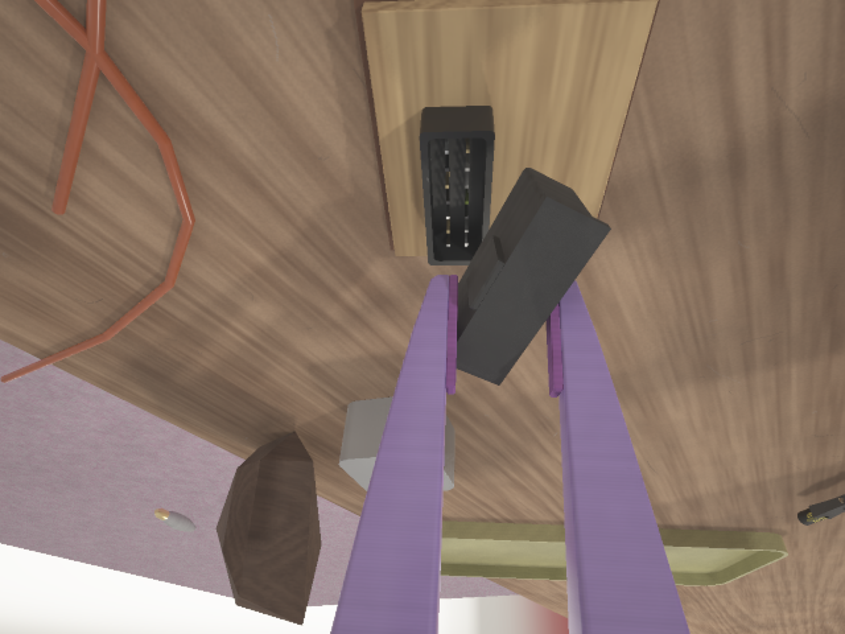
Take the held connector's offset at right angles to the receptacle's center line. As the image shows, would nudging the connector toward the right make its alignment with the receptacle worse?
Yes
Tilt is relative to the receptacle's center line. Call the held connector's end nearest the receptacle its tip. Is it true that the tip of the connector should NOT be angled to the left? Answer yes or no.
yes
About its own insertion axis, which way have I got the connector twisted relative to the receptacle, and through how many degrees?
Clockwise, through 27.5 degrees.
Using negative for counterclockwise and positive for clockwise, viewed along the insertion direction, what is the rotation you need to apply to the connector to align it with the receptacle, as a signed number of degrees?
-27.5°
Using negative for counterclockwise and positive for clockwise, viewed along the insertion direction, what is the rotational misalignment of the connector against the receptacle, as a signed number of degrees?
+27.5°
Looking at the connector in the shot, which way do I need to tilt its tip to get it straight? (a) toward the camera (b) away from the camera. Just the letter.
a
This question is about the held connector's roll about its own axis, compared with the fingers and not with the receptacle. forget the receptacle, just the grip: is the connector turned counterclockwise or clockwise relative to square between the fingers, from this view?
clockwise
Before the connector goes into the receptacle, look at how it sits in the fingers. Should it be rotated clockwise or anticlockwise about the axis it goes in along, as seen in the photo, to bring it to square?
It should be rotated anticlockwise.
